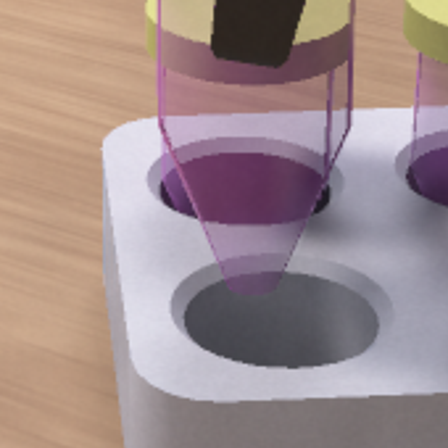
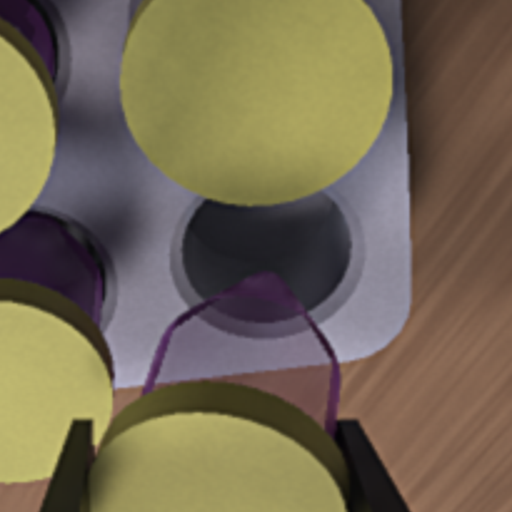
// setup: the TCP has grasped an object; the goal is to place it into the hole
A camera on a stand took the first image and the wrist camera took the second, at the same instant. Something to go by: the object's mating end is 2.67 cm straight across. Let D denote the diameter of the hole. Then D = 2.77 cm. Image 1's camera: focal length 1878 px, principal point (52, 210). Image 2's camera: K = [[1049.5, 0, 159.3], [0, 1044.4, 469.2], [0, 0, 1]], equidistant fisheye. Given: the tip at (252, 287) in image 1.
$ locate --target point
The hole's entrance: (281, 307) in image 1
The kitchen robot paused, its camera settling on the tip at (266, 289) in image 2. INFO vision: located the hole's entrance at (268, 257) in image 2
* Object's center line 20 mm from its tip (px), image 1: (253, 150)
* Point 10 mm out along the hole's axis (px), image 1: (283, 246)
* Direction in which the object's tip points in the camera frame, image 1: [0.02, 0.96, 0.29]
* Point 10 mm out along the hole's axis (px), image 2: (273, 289)
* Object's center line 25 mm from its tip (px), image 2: (245, 380)
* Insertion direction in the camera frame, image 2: [0.00, -0.65, 0.76]
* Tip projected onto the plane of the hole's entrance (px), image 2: (265, 279)
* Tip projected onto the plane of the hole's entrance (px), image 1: (251, 305)
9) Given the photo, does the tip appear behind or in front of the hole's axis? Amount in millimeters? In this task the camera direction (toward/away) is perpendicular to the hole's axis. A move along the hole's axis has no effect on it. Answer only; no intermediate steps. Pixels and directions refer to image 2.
Behind, 4.1 mm
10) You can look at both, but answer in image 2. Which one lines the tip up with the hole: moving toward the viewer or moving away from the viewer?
Toward
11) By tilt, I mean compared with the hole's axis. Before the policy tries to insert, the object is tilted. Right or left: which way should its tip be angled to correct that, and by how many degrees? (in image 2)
Left, 11 degrees
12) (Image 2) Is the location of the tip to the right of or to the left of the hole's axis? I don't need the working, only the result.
Left
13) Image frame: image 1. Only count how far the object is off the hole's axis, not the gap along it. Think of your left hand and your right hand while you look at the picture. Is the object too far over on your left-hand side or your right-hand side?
It's too far over on the left-hand side.
